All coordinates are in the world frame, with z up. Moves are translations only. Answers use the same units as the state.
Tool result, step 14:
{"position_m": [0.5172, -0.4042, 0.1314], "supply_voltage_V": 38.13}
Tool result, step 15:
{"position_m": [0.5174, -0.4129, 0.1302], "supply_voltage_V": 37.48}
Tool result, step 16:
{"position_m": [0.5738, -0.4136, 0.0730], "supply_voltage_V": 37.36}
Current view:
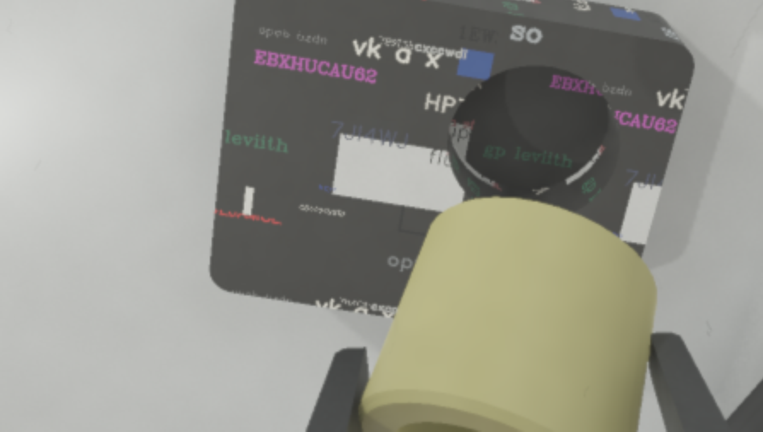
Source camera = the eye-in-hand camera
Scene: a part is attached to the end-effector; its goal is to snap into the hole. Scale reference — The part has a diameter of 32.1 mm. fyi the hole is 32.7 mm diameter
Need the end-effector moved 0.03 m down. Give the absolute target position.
[0.5738, -0.4136, 0.0430]

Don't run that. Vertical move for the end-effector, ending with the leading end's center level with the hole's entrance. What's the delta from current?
[0.0000, 0.0000, -0.0439]

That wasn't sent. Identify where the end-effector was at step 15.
[0.5174, -0.4129, 0.1302]

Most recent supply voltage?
37.36 V
